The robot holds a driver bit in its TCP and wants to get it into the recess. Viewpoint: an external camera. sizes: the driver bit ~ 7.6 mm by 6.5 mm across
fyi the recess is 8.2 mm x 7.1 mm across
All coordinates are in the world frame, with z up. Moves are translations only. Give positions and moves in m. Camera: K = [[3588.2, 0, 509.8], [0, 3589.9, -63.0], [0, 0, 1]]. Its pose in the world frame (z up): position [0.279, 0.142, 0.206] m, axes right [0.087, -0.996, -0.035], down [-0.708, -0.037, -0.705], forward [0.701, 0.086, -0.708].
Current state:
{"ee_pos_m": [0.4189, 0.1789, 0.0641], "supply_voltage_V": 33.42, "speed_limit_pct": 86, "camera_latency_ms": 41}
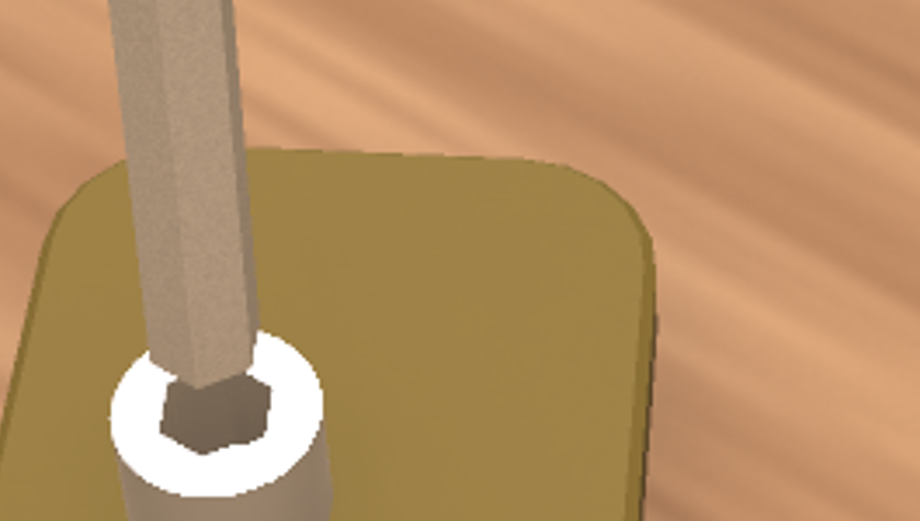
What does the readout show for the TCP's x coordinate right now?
0.4189
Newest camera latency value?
41 ms
